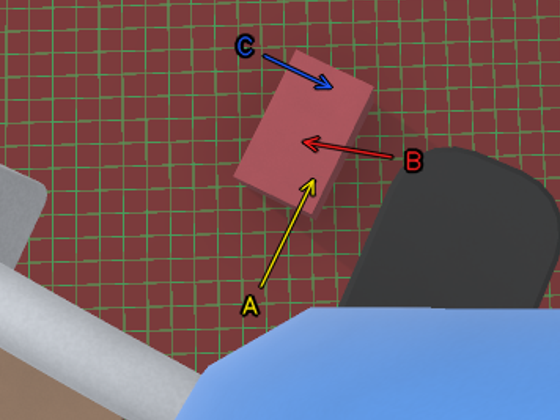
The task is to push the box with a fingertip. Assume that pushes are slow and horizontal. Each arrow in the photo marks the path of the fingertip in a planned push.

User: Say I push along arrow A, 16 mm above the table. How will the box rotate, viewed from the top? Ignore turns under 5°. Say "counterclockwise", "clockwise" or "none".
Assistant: counterclockwise

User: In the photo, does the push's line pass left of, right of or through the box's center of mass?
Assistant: Right of it

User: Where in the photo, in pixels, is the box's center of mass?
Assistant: (306, 137)

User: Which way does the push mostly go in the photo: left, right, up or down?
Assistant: up

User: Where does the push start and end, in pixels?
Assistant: From (261, 286) to (312, 180)
